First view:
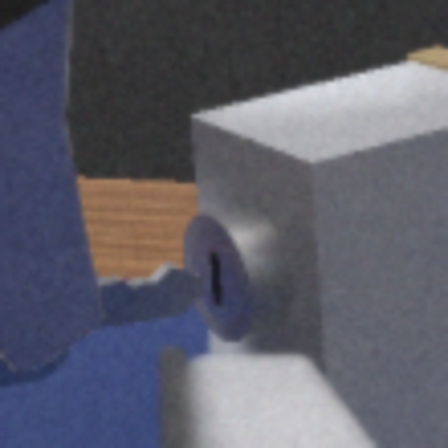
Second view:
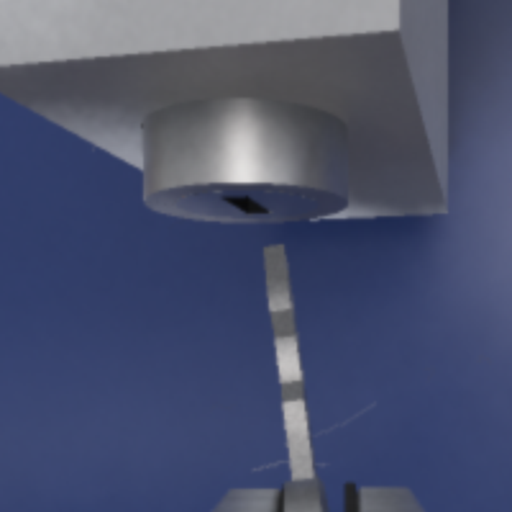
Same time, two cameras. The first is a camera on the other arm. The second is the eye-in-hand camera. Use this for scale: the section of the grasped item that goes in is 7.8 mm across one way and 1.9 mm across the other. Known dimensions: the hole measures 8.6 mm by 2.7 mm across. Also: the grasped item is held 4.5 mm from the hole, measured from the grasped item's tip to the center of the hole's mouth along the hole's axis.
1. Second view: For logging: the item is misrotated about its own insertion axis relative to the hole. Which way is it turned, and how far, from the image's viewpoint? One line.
clockwise 10 degrees
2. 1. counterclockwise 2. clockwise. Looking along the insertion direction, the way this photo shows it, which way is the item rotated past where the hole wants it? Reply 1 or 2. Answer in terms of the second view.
2
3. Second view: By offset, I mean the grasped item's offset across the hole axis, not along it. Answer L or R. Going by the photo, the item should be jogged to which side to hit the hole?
L
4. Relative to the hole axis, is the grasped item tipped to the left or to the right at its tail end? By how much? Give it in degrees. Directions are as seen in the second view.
right, 6°
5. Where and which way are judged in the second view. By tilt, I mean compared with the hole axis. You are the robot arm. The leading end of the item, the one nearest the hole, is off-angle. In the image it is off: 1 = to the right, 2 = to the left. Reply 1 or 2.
2
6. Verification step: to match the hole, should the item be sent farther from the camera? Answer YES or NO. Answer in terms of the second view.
YES
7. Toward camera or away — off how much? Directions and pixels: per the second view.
1.7 mm toward the camera.
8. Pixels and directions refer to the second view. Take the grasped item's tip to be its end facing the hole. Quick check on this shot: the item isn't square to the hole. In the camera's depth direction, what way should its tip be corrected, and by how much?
Toward the camera, 13°
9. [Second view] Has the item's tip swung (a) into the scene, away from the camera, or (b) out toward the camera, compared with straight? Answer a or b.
a
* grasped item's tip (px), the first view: [199, 285]
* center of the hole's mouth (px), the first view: [216, 278]
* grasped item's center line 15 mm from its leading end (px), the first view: [116, 297]
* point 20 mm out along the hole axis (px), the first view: [95, 313]
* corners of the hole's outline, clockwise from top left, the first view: [209, 248], [218, 253], [223, 308], [213, 302]
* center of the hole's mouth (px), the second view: [247, 205]
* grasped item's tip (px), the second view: [274, 250]
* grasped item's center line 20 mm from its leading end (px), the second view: [302, 457]
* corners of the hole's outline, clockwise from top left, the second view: [219, 196], [247, 195], [272, 212], [247, 213]
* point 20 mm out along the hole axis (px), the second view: [251, 411]
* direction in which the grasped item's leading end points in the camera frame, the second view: [-0.14, -0.98, 0.14]
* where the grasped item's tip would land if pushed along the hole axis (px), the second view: [274, 201]
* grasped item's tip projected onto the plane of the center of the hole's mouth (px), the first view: [225, 277]
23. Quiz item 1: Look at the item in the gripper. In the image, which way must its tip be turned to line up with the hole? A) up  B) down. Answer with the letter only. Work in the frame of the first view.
A
